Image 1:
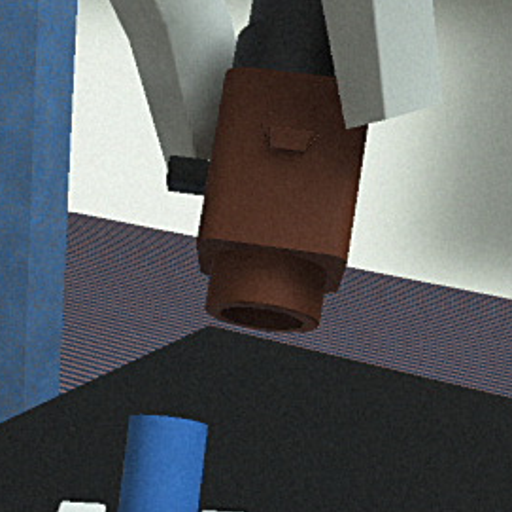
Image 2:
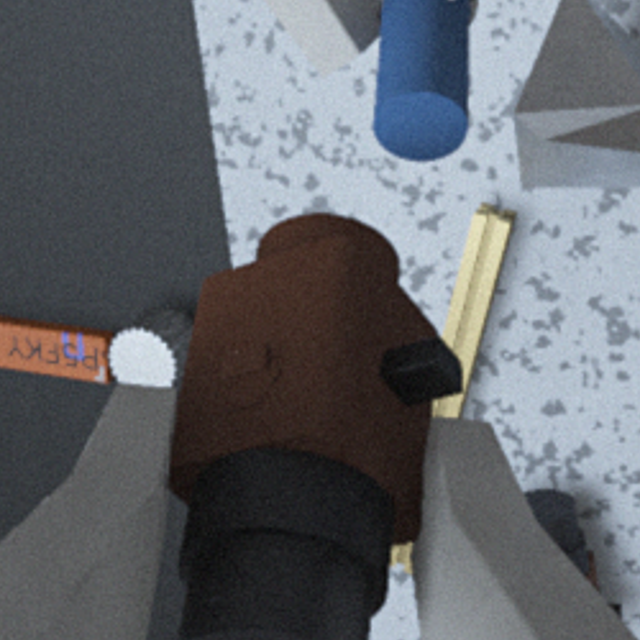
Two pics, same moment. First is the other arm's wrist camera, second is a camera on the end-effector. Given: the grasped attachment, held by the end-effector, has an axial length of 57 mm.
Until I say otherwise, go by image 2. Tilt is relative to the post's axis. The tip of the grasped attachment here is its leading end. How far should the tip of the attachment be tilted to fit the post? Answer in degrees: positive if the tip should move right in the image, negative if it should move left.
-2°

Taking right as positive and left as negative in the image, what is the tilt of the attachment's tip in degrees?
2°

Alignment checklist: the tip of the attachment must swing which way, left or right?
left

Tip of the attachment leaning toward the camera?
Yes

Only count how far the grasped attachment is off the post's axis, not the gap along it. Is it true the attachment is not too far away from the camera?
No

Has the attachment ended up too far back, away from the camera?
Yes

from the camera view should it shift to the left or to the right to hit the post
to the right
